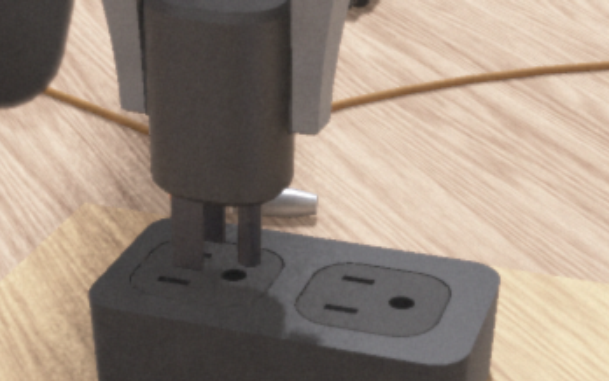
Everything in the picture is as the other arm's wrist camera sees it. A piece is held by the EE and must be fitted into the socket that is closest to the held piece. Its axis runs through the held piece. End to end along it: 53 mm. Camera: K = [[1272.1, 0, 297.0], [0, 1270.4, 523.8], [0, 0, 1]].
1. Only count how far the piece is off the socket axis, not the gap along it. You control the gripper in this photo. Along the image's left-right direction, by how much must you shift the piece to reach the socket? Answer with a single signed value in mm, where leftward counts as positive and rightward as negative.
+3 mm
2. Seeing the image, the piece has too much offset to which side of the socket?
The right
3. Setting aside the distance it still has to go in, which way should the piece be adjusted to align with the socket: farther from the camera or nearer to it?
Farther
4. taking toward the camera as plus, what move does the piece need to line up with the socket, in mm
-4 mm
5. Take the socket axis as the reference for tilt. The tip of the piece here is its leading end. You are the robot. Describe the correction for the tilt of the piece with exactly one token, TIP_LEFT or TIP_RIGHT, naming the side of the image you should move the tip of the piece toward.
TIP_RIGHT
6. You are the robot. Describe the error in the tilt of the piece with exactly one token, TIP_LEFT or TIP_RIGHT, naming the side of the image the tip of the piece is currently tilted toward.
TIP_LEFT
